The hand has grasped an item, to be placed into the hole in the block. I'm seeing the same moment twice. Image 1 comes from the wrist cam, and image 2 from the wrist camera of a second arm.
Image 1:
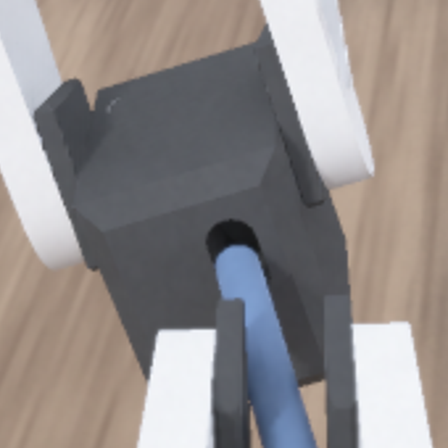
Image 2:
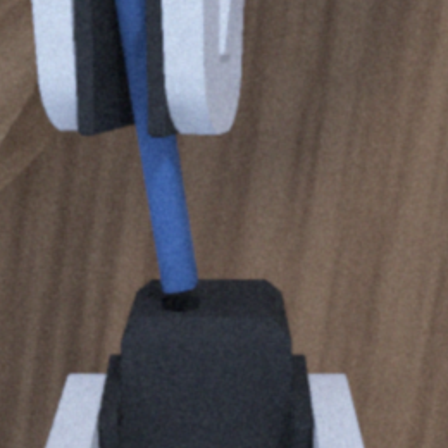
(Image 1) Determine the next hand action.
Tilt the item's tail end 8° to the left and 3° further from the camera, pivoting on its leading end. Turn it 4° anticlockwise, as seen from its tail end. Shift the item 1.3 mm nearer to the camera. Then guide it straight in.
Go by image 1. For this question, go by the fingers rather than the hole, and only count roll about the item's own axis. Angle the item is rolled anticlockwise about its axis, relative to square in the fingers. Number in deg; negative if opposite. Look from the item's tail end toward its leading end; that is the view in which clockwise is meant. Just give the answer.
13
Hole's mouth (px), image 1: (238, 260)
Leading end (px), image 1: (242, 284)
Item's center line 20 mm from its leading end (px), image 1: (278, 407)
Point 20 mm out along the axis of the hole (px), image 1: (234, 389)
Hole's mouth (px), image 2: (180, 303)
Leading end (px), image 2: (180, 284)
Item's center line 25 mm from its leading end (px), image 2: (143, 52)
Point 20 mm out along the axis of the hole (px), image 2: (178, 117)
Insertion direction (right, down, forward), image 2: [0.00, 0.97, 0.24]
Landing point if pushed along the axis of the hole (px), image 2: (180, 300)
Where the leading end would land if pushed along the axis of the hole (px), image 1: (243, 273)
